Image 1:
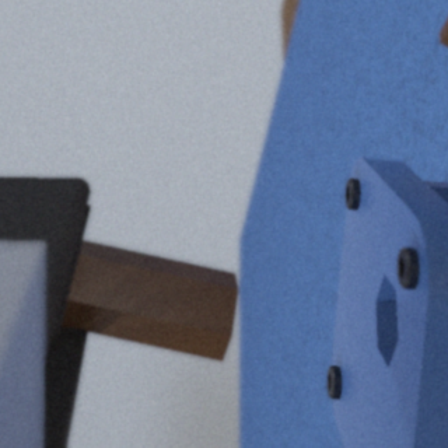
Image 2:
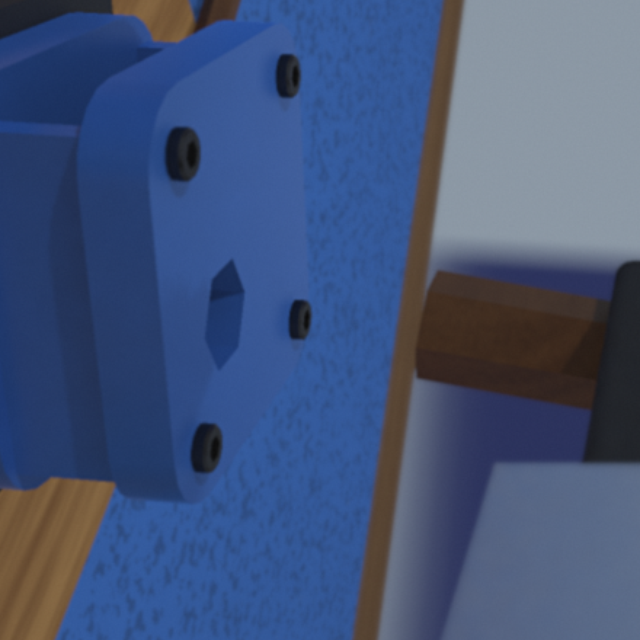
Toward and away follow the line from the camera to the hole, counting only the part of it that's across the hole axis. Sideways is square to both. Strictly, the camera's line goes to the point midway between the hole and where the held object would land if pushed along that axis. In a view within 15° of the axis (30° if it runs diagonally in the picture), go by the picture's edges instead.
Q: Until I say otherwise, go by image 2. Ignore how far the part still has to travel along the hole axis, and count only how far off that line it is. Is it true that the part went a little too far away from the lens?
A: No
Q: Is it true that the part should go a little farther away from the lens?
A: Yes
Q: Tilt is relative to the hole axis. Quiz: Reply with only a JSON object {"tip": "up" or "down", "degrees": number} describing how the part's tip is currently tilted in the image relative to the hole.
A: {"tip": "up", "degrees": 6.2}
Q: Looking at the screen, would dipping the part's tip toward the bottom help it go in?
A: Yes
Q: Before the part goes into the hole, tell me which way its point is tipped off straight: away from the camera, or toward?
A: Toward
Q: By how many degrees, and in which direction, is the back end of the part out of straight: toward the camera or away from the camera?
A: 3.3°, away from the camera
